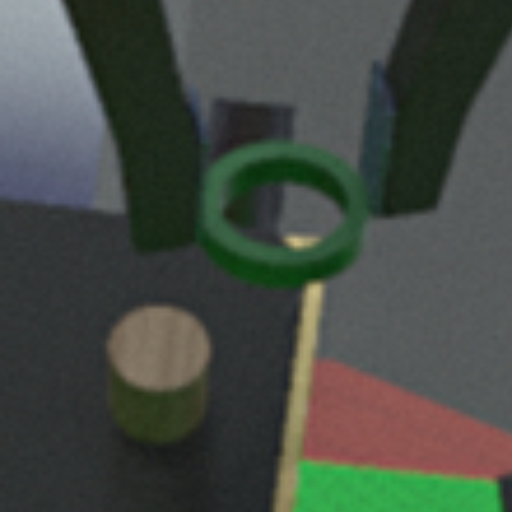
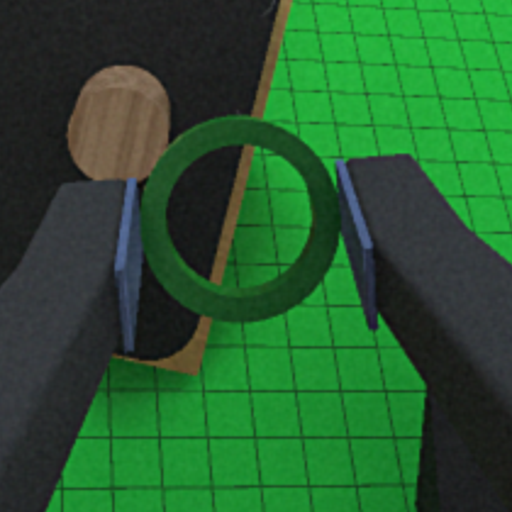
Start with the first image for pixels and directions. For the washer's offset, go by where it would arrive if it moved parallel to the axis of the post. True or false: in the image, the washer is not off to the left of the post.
True
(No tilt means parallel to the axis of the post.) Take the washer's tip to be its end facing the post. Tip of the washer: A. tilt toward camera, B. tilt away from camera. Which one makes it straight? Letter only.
B
